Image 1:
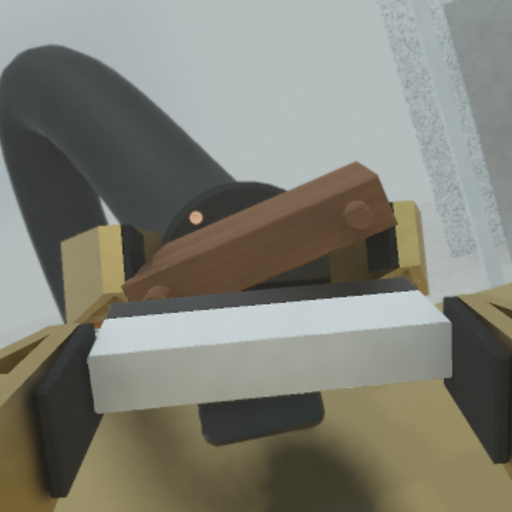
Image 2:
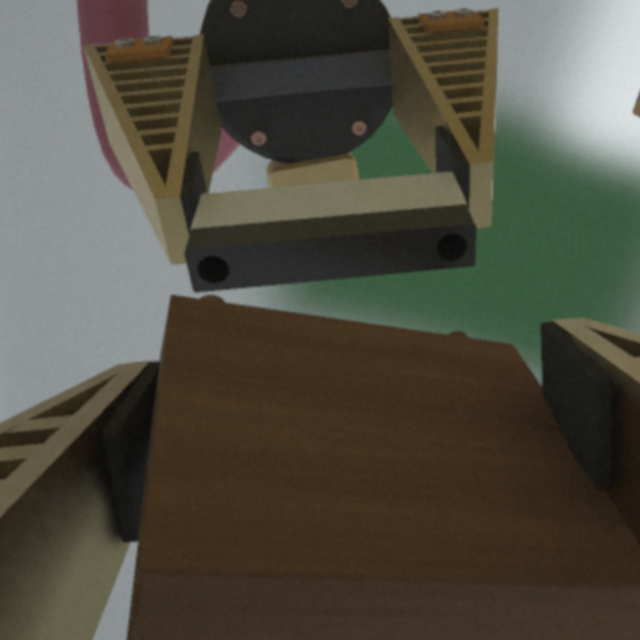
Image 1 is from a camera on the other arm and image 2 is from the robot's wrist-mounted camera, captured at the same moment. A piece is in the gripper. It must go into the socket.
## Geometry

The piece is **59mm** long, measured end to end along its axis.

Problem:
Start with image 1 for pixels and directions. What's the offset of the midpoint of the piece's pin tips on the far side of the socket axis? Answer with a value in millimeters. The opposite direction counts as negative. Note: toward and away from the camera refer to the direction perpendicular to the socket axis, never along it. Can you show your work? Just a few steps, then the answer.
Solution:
Leading end at (255, 263), socket at (262, 314)
Gap along the axis ≈ 12.4 mm
Pushed straight in, it lands at (259, 280)
Its miss has a component of 33.2 px towards the camera
Scale that way ≈ 5.48 px/mm
Offset = 33.2 / 5.48 = 6.1 mm
So: -6.1

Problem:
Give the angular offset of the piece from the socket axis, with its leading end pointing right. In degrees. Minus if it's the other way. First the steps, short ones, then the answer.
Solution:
Leading end at (255, 263)
50 mm back along its center line: (266, 225)
If it were straight, that would be at (242, 215)
The difference has a component of 20.7 px right
At about 3.86 px/mm, that's 20.7 / 3.86 = 5.4 mm
Its tail end leans asin(5.4 / 50) = 6° that way, so its leading end points left
So: -6

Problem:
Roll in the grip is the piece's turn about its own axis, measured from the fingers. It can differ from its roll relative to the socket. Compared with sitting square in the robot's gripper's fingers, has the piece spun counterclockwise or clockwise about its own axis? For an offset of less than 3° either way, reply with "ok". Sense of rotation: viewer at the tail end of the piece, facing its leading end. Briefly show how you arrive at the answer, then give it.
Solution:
Across its leading end, its midline runs from (141, 311) to (372, 212)
Square in the fingers, that would run from (130, 271) to (382, 254)
So it's rolled about 20° clockwise
So: Clockwise

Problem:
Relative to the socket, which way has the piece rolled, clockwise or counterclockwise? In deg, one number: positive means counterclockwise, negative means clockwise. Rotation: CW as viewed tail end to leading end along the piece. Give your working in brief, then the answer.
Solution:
Across its leading end, its midline runs from (141, 311) to (372, 212)
Matched to the socket, that would run from (130, 270) to (382, 255)
So it's rolled about 20° clockwise
So: -20
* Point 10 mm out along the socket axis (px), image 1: (258, 297)
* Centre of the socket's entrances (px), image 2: (333, 258)
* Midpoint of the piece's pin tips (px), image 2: (339, 325)
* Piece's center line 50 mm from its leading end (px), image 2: (407, 552)
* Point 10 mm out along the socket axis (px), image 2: (335, 287)
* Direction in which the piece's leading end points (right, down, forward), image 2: [-0.21, -0.46, 0.86]
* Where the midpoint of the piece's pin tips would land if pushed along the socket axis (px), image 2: (336, 287)
